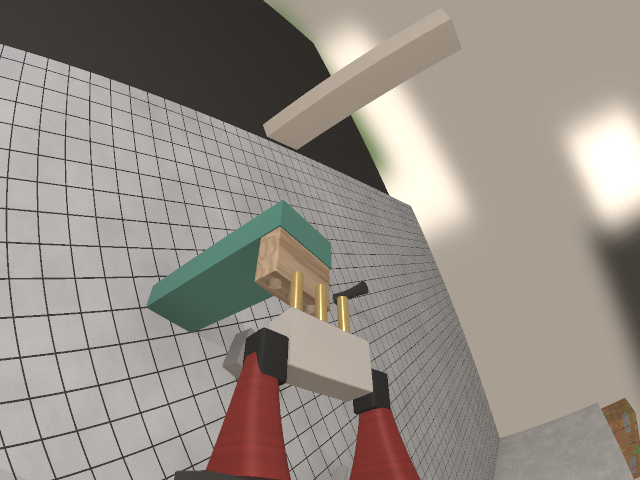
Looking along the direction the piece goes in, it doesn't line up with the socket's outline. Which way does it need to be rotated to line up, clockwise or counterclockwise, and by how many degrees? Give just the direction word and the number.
clockwise 11

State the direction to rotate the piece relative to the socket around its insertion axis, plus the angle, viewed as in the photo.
clockwise, 11°

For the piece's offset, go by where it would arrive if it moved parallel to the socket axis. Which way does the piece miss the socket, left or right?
right

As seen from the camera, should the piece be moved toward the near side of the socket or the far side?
far

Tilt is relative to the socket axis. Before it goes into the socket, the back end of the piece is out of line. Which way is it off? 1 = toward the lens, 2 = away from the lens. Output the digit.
1
